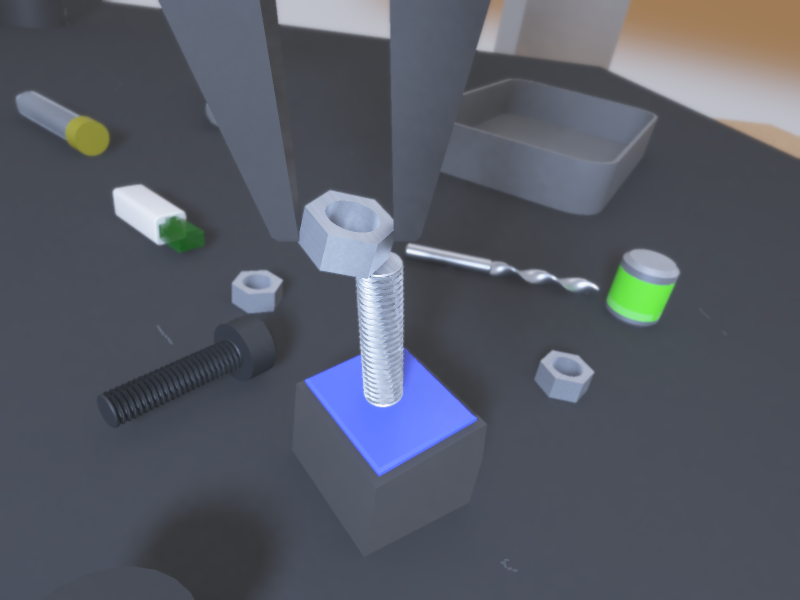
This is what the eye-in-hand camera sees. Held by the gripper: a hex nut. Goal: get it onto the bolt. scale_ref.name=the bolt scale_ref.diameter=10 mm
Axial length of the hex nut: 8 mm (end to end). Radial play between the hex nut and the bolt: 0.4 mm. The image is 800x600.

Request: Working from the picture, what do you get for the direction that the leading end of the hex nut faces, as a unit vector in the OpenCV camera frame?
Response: [-0.28, 0.74, 0.61]
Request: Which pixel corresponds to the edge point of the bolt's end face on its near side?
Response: (380, 275)
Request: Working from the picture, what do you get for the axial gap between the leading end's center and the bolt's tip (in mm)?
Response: 2.6 mm
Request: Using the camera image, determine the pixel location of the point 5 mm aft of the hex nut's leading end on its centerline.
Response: (348, 231)
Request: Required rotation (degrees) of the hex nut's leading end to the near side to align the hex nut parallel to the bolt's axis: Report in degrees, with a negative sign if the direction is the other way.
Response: 3
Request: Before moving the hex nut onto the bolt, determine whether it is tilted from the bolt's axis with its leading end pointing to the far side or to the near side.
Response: Far side
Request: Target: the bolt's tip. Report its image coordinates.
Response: (379, 262)
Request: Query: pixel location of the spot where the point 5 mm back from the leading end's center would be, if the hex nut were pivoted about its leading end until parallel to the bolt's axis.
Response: (341, 229)
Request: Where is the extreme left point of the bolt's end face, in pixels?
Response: (355, 263)
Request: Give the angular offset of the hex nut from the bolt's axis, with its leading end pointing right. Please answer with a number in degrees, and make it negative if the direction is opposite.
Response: -16
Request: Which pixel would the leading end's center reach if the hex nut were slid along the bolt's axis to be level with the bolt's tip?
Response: (344, 262)
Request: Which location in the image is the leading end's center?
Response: (343, 251)
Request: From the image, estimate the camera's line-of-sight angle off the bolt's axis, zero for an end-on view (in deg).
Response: 56°
